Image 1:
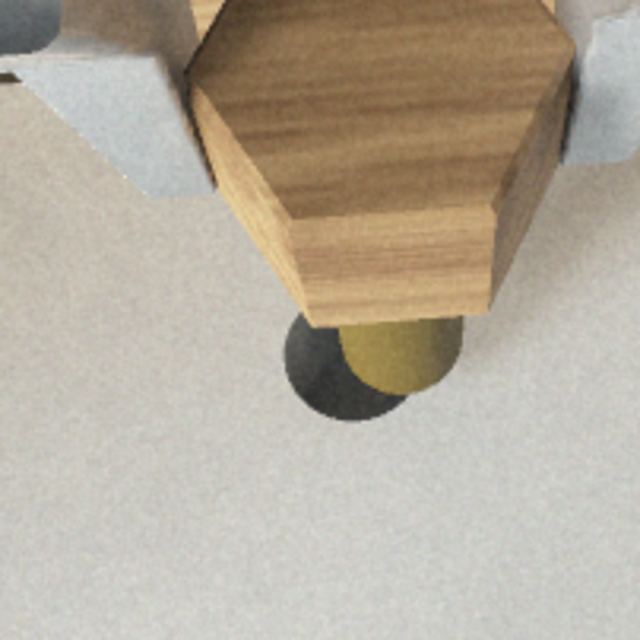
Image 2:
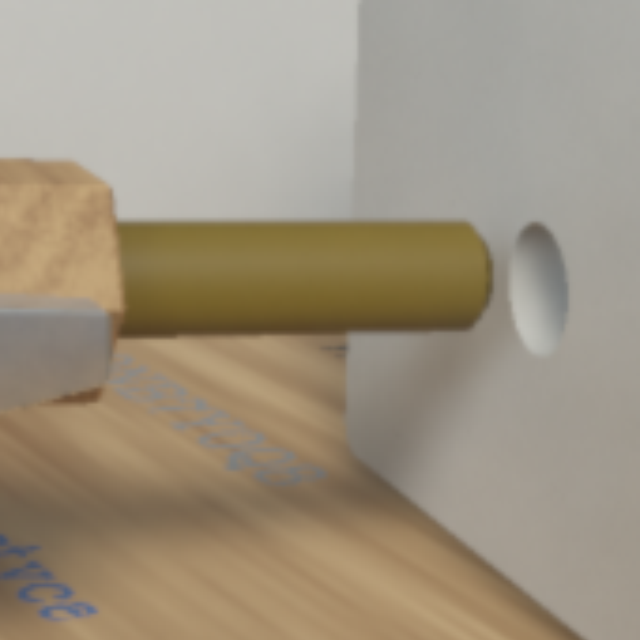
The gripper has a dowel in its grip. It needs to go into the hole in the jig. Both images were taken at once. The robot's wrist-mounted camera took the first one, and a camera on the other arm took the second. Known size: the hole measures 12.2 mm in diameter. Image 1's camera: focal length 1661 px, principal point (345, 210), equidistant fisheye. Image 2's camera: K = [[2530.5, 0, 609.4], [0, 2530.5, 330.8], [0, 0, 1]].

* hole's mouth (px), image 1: (354, 353)
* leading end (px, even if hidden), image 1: (402, 339)
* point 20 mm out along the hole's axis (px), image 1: (340, 268)
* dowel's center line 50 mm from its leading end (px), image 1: (381, 87)
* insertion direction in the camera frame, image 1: [0.06, 0.40, 0.92]
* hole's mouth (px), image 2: (538, 289)
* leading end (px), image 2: (476, 275)
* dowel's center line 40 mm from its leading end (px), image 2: (41, 280)
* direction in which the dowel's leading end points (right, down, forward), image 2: [0.88, -0.02, 0.47]
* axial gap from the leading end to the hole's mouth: 0.0042 m
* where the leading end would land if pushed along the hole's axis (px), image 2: (518, 273)
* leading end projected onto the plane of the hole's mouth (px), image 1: (403, 355)

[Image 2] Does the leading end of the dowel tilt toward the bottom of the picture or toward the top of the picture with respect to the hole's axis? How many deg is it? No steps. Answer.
down, 3 degrees

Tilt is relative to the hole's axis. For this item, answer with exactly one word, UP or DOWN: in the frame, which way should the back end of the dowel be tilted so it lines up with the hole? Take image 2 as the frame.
DOWN

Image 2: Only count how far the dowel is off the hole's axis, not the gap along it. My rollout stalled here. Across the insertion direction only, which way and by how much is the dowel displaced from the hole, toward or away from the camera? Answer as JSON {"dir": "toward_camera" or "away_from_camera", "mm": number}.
{"dir": "away_from_camera", "mm": 4.0}

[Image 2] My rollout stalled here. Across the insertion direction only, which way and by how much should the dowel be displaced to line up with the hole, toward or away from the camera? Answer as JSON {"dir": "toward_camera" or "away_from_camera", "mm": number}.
{"dir": "toward_camera", "mm": 4.0}

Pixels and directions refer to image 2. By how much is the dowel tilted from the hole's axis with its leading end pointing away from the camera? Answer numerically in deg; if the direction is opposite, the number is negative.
+1

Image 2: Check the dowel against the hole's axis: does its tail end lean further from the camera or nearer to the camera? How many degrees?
nearer, 1 degree

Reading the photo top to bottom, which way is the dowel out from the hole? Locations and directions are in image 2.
Toward the top
